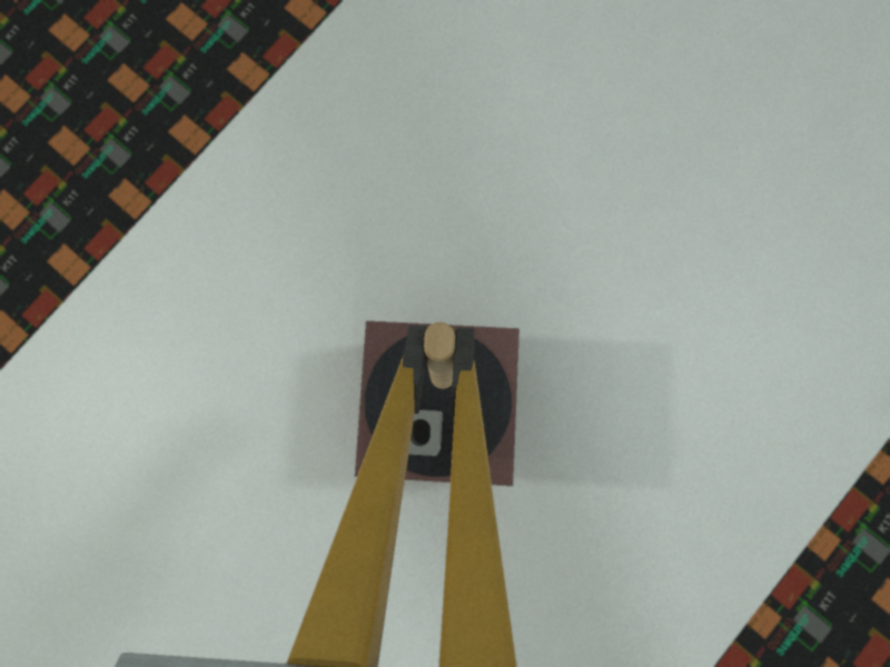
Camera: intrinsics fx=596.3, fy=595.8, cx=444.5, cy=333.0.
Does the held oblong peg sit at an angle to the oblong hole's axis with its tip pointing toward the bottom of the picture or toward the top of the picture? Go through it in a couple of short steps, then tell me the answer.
Tip at (443, 372)
50 mm back along its center line: (439, 341)
If it were straight, that would be at (437, 363)
The difference has a component of 21.5 px toward the top of the picture
At about 3.14 px/mm, that's 21.5 / 3.14 = 6.8 mm
Its tail end leans asin(6.8 / 50) = 8° that way, so its tip points toward the bottom of the picture
Answer: Down

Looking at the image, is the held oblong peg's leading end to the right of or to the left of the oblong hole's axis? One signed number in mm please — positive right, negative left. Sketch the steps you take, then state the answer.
Tip at (443, 372), oblong hole at (420, 432)
Gap along the axis ≈ 89.0 mm
Pushed straight in, it lands at (448, 382)
Its miss has a component of 28.4 px right
Scale that way ≈ 1.84 px/mm
Offset = 28.4 / 1.84 = 15.4 mm
Answer: 15.4

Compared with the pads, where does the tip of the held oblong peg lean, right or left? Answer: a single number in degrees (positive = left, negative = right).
0

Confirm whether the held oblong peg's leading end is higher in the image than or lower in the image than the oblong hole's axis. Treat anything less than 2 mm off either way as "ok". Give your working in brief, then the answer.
Tip at (443, 372), oblong hole at (420, 432)
Gap along the axis ≈ 89.0 mm
Pushed straight in, it lands at (448, 382)
Its miss has a component of 50.0 px toward the top of the picture
Scale that way ≈ 1.85 px/mm
Offset = 50.0 / 1.85 = 27.0 mm
Answer: Higher

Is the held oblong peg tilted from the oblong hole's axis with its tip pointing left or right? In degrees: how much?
1 degree left
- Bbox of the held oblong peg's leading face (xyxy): [432, 358, 453, 386]
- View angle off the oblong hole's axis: 5 degrees
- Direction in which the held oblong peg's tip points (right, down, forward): [0.02, 0.26, 0.97]
